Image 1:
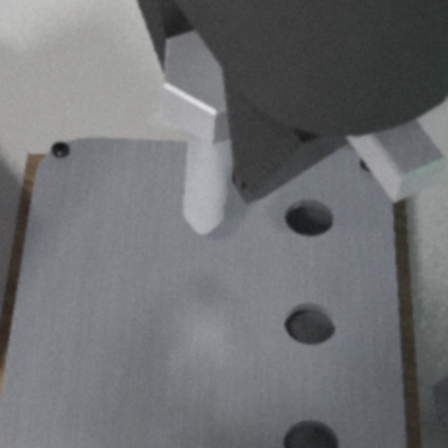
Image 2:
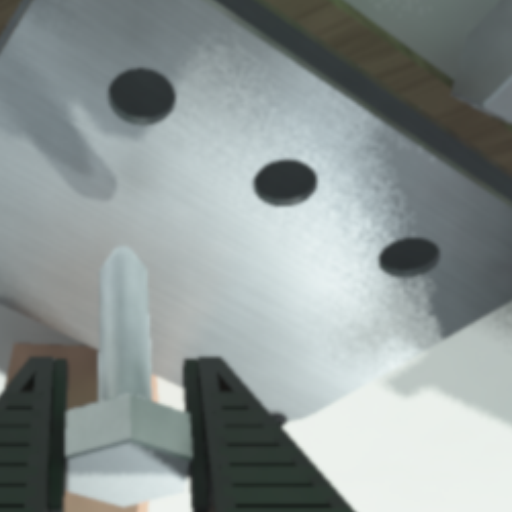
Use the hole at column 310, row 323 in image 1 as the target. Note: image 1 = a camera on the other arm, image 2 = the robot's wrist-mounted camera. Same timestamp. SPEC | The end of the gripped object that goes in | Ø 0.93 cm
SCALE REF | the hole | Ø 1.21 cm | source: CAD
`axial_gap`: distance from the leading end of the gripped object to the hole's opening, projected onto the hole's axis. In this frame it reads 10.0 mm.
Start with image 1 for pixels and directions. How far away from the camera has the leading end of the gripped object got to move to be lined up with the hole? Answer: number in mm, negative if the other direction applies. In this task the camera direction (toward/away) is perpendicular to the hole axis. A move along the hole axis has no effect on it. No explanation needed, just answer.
-17.9
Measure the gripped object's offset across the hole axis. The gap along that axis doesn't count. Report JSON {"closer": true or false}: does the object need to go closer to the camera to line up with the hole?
{"closer": true}
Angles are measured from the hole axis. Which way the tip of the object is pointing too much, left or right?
It points too much to the left.
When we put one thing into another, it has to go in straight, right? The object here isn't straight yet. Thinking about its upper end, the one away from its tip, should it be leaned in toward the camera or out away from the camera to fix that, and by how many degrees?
Out away from the camera, 6 degrees.
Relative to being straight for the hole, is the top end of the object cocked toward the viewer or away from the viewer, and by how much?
Toward the viewer, 6°
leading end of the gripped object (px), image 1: (202, 227)
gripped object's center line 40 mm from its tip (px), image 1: (214, 100)
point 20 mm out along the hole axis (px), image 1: (318, 265)
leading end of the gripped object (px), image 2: (122, 253)
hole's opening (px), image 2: (285, 183)
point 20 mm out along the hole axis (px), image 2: (286, 262)
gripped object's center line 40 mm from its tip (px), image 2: (126, 428)
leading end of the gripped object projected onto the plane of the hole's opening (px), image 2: (127, 216)
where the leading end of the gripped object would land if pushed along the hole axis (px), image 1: (202, 256)
